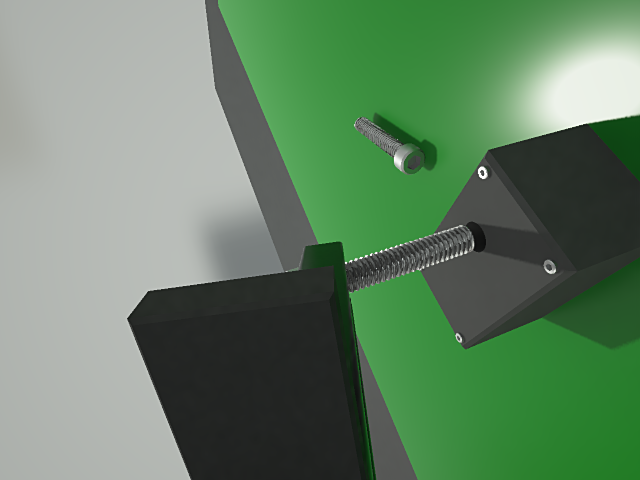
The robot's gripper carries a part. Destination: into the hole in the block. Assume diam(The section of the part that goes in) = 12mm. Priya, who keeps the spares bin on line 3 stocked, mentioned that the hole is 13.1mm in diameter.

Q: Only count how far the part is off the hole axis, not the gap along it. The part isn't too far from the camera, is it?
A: Yes, it is.
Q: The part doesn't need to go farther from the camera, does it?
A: No, it doesn't.
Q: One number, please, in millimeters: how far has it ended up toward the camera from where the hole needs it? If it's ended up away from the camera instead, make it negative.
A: -1.1 mm
